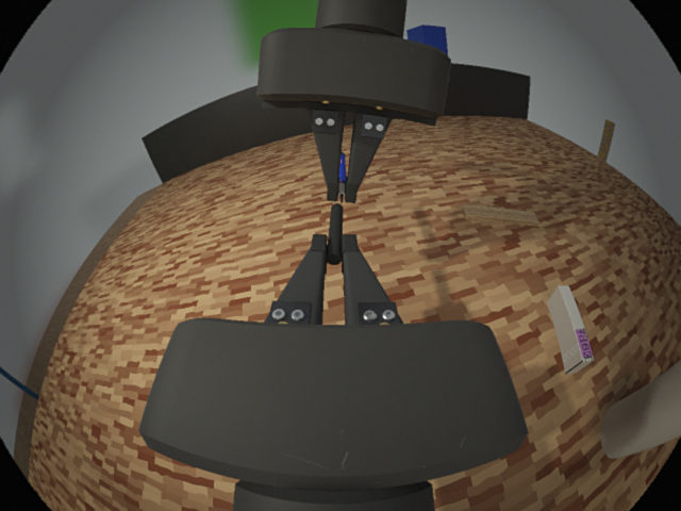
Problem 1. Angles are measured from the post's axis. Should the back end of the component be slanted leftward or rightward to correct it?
It should be slanted rightward.
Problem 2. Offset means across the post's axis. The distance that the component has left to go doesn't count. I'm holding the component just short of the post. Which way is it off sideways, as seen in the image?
Left.
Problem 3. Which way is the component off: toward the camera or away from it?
Away from the camera, 1.6 mm.
